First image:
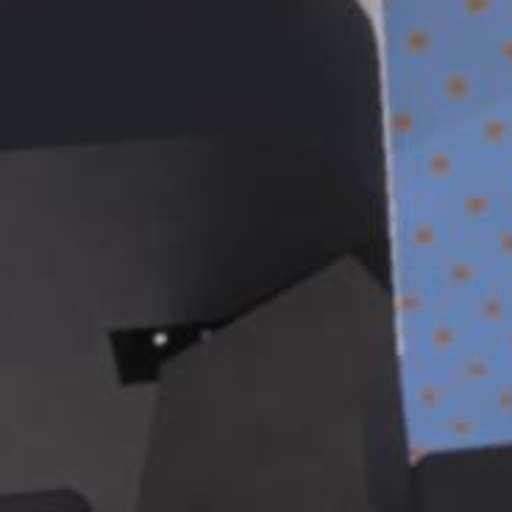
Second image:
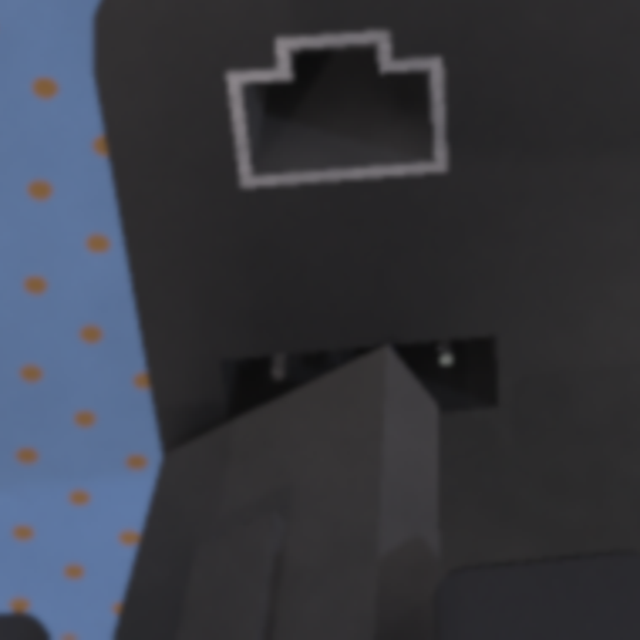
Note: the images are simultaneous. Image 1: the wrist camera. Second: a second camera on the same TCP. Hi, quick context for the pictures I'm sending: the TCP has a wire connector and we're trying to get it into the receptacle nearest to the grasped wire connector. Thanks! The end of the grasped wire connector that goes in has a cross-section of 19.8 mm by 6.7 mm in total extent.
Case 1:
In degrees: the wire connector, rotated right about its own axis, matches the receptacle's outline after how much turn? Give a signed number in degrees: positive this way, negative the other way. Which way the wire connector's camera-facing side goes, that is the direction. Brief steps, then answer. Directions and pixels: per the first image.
Across its leading end, its midline runs from (185, 382) to (371, 273)
Matched to the receptacle, that would run from (163, 344) to (388, 312)
So it's rolled about 29° left
So: 29

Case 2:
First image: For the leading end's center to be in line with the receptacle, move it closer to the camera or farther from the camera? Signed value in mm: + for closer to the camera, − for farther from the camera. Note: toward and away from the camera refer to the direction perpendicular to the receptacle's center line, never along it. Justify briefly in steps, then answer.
The first image: leading end at (277, 328), receptacle at (227, 348)
The second image: leading end at (298, 426), receptacle at (362, 384)
Let g be the gap along the axis, d the offset away from the first image's camera, and s the offset to the right in the first image
s ≈ 4.2 mm
In the first image it looks -1.7 mm out along the axis: 0.79 g + 0.61 d - 0.02 s = -1.7
In the second image it looks 2.6 mm out along the axis: 0.75 g - 0.66 d - 0.09 s = 2.6
Solving: g = 0.8 mm, d = -3.6 mm
So: -3.6

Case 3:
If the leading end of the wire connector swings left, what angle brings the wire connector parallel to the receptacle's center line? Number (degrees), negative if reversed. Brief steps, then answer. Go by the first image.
Leading end at (277, 328)
10 mm back along its center line: (273, 446)
If it were straight, that would be at (266, 448)
The difference has a component of 7.1 px right
At about 13.09 px/mm, that's 7.1 / 13.09 = 0.5 mm
Its tail end leans asin(0.5 / 10) = 3° that way, so its leading end points left
So: -3
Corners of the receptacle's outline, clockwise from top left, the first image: (107, 330), (335, 309), (341, 365), (120, 386)
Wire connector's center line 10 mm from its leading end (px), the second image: (279, 569)
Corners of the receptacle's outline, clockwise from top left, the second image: (219, 359), (497, 335), (499, 407), (230, 432)
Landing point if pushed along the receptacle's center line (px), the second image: (299, 418)
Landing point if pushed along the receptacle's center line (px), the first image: (278, 321)
